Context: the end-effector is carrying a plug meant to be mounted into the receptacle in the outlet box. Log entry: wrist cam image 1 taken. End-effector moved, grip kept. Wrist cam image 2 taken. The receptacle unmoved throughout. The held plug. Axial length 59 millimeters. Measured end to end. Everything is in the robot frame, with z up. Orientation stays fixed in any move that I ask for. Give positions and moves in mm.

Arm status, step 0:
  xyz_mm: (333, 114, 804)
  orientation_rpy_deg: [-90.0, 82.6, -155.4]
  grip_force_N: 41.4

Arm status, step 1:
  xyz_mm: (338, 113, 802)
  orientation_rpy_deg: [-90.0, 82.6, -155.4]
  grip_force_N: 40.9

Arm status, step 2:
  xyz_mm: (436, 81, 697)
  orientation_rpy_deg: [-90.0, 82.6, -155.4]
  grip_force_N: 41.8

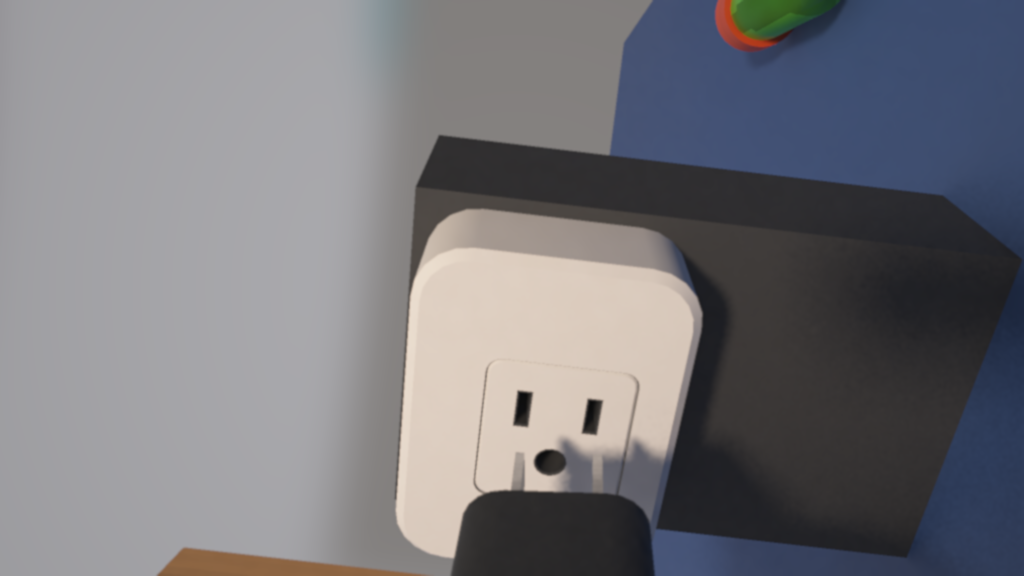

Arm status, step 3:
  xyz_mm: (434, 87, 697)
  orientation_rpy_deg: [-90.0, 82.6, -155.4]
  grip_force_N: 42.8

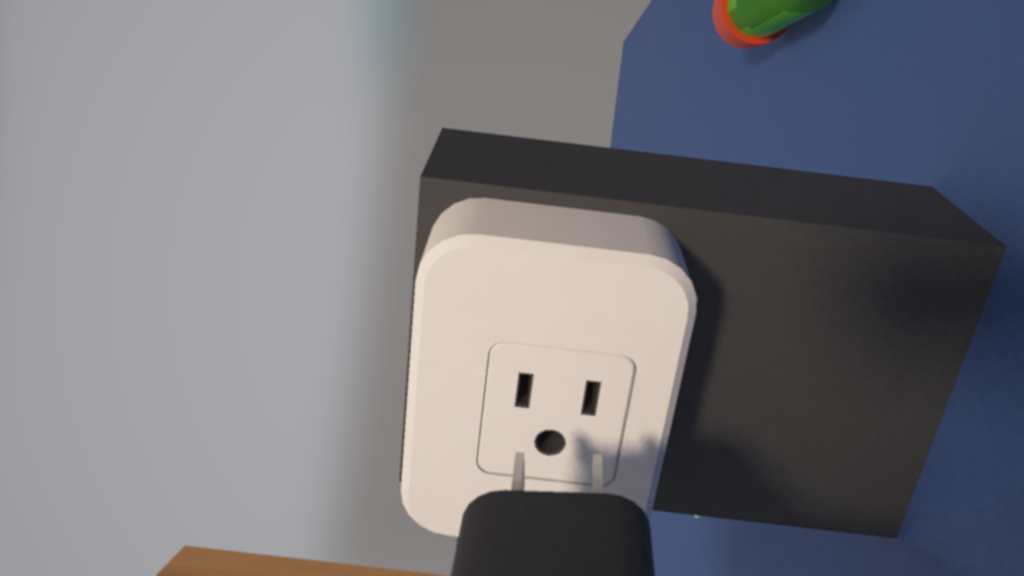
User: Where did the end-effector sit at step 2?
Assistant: (436, 81, 697)
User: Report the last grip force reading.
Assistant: 42.8 N
